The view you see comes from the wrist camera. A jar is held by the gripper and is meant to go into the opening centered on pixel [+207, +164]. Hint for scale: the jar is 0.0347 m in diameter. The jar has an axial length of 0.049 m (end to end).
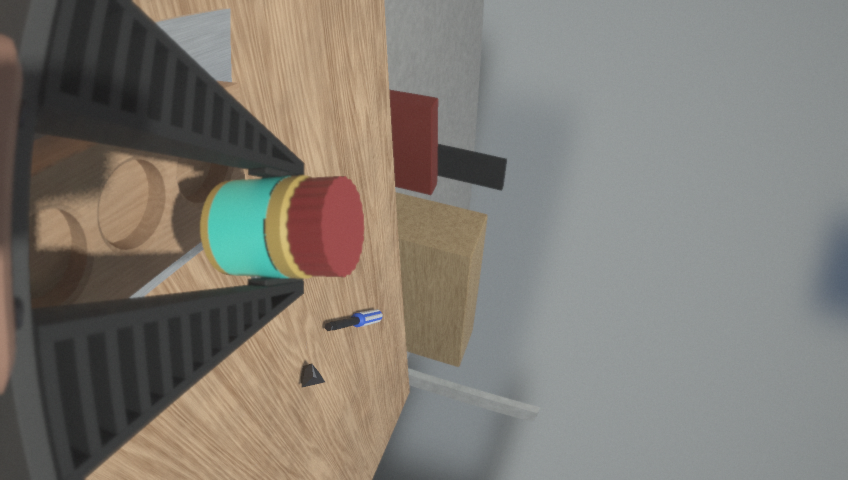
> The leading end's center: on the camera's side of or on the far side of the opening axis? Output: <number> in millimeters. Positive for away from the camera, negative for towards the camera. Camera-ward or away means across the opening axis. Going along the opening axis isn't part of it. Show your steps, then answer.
Leading end at [227, 228], opening at [207, 164]
Gap along the axis ≈ 36.5 mm
Pushed straight in, it lands at [161, 207]
Its miss has a component of 33.3 px towards the camera
Scale that way ≈ 1.52 px/mm
Offset = 33.3 / 1.52 = 21.9 mm
Final answer: -21.9
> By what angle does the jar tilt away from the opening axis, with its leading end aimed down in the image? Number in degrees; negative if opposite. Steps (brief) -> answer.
Leading end at [227, 228]
30 mm back along its center line: [295, 227]
If it were straight, that would be at [293, 248]
The difference has a component of 21.3 px up in the image
At about 2.92 px/mm, that's 21.3 / 2.92 = 7.3 mm
Its rear end leans asin(7.3 / 30) = 14° that way, so its leading end points down in the image
Final answer: 14
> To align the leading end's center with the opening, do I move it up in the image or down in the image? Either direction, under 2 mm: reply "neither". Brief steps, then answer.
Leading end at [227, 228], opening at [207, 164]
Gap along the axis ≈ 36.5 mm
Pushed straight in, it lands at [161, 207]
Its miss has a component of 52.9 px down in the image
Scale that way ≈ 2.35 px/mm
Offset = 52.9 / 2.35 = 22.5 mm
Final answer: up
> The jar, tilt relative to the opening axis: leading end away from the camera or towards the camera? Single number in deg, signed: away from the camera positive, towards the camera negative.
3
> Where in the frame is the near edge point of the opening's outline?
[182, 156]
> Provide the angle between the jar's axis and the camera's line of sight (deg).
51 degrees
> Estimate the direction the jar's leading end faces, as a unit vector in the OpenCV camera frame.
[-0.96, 0.00, 0.27]
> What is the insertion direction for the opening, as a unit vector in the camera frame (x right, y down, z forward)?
[-0.94, -0.25, 0.24]
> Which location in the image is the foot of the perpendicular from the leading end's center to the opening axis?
[272, 180]
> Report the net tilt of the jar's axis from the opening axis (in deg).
14 degrees
